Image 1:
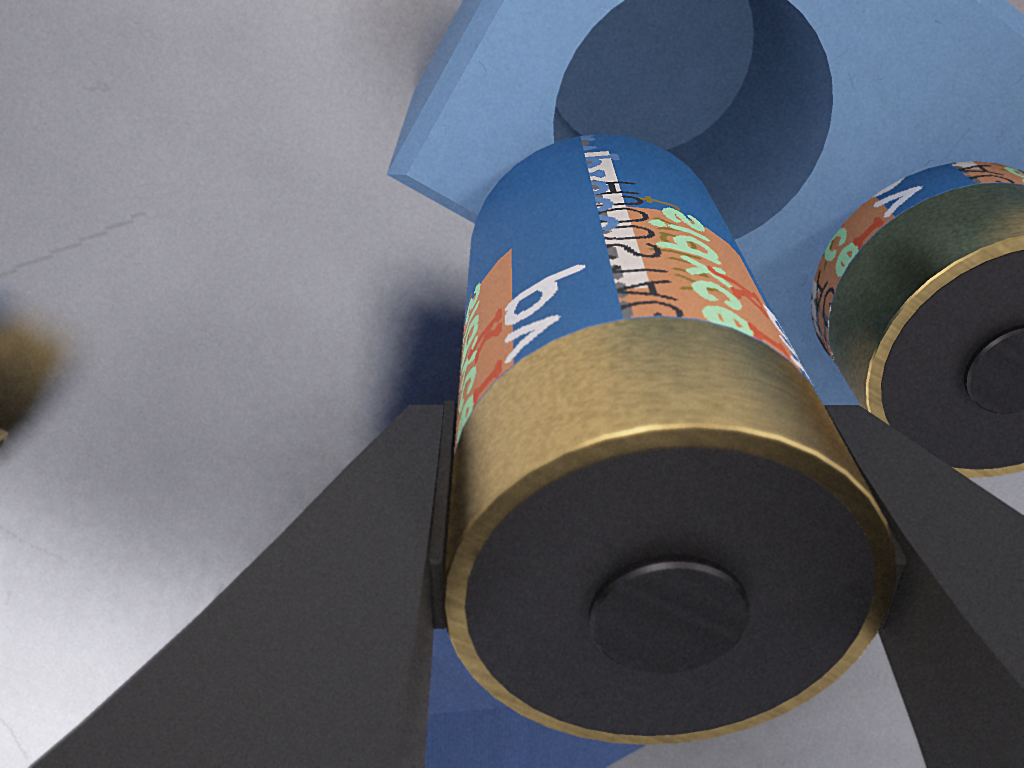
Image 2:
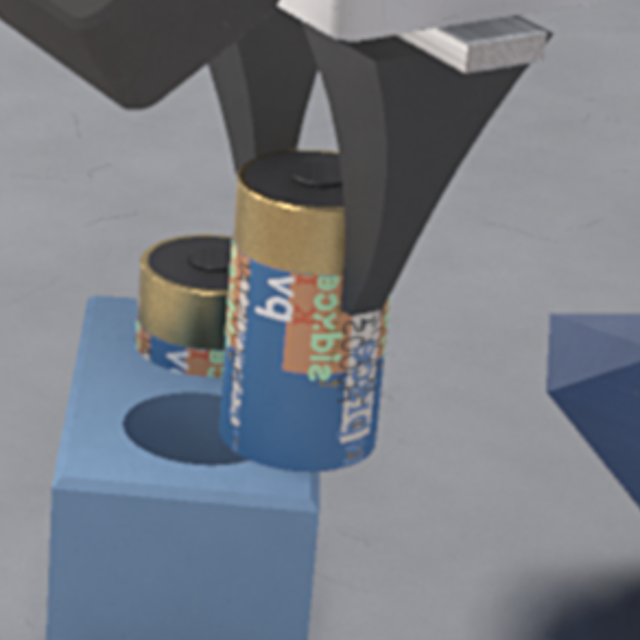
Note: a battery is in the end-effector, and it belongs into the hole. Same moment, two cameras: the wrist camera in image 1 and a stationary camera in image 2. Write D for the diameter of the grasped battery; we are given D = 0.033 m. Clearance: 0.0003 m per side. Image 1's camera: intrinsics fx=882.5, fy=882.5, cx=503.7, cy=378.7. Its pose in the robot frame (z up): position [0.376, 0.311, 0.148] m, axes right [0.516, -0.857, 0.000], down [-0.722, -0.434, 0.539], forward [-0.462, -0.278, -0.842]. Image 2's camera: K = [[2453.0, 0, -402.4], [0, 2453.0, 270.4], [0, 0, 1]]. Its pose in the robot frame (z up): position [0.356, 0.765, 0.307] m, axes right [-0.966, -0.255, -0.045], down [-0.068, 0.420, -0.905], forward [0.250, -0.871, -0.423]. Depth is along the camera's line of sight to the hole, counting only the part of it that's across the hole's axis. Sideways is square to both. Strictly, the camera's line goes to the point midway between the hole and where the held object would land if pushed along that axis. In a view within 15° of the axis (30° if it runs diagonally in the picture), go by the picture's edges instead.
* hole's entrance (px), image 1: (691, 124)
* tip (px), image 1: (595, 257)
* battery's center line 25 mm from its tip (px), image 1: (615, 355)
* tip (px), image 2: (297, 435)
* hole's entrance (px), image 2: (200, 428)
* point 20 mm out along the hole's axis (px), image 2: (205, 347)
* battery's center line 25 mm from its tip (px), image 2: (305, 333)
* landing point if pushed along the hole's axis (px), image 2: (297, 436)
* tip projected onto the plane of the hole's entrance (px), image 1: (594, 257)
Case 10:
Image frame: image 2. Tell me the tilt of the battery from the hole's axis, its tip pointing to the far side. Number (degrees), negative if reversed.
0
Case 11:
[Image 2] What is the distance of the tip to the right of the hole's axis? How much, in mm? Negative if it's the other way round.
20.5
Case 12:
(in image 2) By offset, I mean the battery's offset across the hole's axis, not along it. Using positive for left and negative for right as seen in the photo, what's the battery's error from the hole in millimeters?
-20.5 mm
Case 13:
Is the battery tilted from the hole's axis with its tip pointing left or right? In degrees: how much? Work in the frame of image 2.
0°
